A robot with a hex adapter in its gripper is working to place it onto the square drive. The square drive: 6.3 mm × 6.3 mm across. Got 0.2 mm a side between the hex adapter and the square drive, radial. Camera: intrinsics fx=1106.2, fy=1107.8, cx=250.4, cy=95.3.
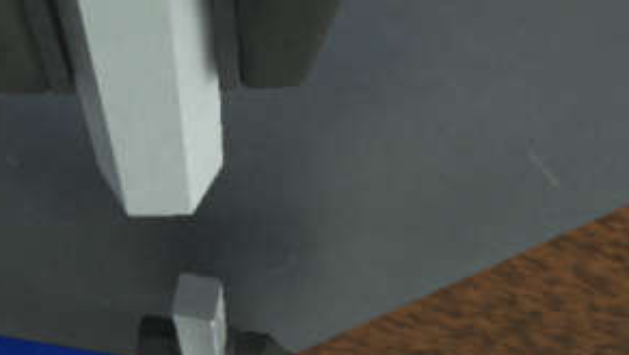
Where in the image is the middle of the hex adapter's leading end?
[161, 166]
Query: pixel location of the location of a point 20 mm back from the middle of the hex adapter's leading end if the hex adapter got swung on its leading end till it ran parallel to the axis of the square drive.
[144, 82]
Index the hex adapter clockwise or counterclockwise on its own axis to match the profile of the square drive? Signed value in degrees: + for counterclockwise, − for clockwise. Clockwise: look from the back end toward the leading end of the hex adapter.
19
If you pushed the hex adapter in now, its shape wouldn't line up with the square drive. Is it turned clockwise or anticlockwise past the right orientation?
It's turned clockwise past it.
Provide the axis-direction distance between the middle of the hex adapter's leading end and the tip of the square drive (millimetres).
46.2
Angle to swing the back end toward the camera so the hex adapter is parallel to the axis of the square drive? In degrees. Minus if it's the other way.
2
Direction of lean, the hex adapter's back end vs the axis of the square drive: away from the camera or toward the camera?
away
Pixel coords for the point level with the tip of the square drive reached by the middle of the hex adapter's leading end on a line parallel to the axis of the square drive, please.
[184, 291]
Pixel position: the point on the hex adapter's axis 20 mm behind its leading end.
[146, 74]
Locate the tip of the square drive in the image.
[196, 296]
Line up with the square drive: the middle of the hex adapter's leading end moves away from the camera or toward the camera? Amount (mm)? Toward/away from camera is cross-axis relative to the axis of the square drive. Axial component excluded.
1.1 mm toward
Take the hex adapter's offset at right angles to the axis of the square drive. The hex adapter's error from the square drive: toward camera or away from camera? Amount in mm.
Away from camera, 1.1 mm.
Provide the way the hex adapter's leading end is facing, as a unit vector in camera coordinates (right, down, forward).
[0.00, 0.49, 0.87]
